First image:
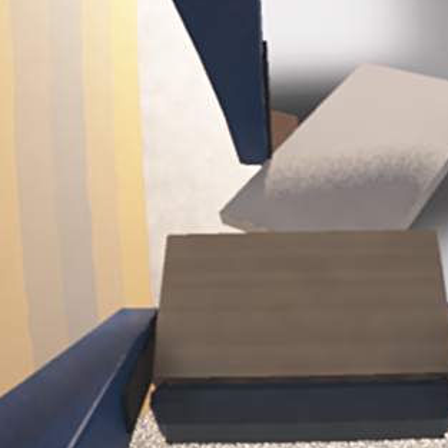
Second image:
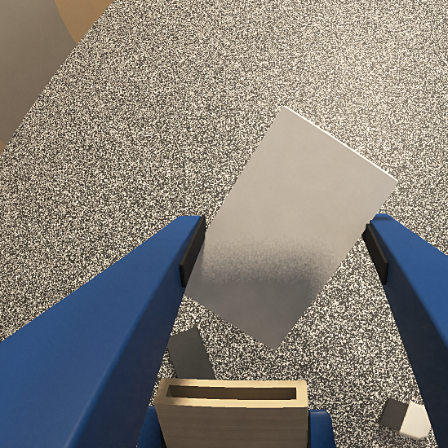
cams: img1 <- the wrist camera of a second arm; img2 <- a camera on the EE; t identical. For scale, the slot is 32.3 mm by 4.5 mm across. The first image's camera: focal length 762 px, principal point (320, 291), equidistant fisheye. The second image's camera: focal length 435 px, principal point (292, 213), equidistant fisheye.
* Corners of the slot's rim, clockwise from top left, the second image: (169, 384), (296, 387), (296, 399), (165, 396)

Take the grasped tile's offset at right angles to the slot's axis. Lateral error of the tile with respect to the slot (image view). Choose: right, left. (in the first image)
Left

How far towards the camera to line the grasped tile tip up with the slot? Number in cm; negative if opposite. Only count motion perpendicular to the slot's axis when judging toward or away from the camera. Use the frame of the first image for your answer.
1.5

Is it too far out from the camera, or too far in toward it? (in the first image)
Too far out from the camera, 15 mm.
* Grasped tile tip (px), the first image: (291, 243)

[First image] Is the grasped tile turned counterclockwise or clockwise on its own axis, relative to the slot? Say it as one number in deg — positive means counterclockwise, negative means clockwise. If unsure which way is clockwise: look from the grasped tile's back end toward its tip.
-10

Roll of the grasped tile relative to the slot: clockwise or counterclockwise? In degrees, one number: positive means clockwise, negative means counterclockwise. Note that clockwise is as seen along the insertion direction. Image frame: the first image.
10

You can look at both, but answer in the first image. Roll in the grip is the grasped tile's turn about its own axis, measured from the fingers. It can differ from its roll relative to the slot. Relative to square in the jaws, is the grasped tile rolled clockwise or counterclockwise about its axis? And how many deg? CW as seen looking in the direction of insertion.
9° clockwise
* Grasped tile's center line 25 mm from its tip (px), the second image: (276, 241)

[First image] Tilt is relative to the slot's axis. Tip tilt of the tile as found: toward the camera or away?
As found, the tip is tilted 2° toward the camera.

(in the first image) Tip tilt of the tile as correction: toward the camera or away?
As correction, the tip should be tilted 2° away from the camera.
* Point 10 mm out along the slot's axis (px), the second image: (227, 363)
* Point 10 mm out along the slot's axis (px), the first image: (301, 199)
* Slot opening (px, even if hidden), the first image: (302, 252)
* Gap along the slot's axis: 1.3 cm

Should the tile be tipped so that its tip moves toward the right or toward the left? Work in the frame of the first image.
Its tip should move toward the right.

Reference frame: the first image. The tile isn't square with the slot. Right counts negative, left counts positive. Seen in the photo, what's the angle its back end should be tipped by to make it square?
33°
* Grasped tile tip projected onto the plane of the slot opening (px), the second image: (229, 356)
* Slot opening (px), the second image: (230, 393)
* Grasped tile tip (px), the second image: (225, 317)
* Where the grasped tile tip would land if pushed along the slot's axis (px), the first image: (291, 309)

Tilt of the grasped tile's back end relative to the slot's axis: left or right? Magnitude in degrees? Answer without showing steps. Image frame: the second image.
33° right
